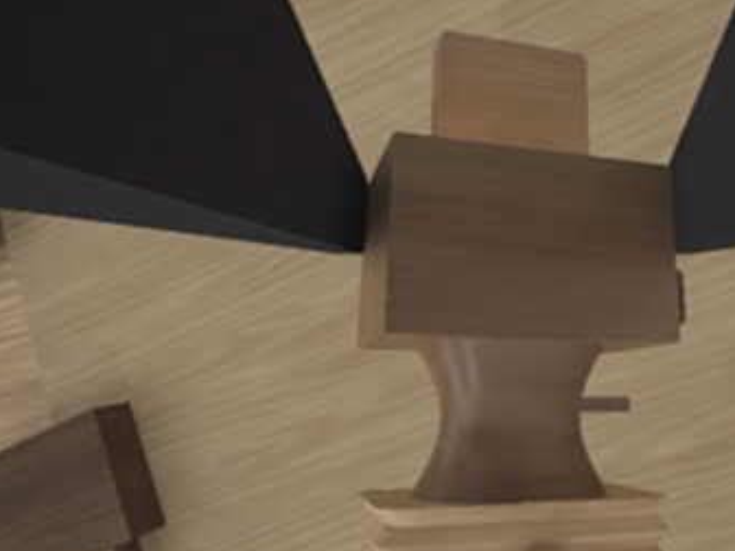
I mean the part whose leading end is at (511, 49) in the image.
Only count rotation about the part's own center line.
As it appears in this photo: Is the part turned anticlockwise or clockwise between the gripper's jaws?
clockwise

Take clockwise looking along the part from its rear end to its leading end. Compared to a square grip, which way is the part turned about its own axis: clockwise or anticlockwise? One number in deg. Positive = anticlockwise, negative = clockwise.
-19.3

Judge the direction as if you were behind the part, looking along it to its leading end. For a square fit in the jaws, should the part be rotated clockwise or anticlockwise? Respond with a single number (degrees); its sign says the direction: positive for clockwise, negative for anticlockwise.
-19.3

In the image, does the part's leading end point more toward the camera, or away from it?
away

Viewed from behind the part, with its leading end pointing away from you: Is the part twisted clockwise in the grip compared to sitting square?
yes
